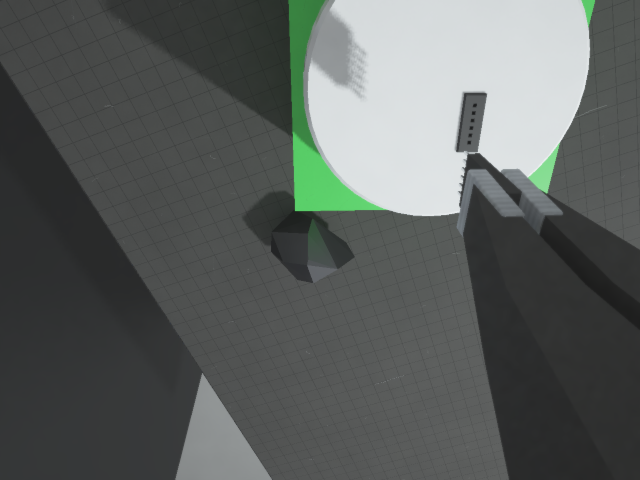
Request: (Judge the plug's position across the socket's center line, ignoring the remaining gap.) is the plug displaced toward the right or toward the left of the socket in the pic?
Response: toward the left
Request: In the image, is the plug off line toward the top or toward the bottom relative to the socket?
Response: Toward the bottom
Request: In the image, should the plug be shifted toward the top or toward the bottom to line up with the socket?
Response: Toward the top
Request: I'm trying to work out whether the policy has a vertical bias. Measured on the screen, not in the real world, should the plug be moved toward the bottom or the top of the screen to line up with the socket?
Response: Top
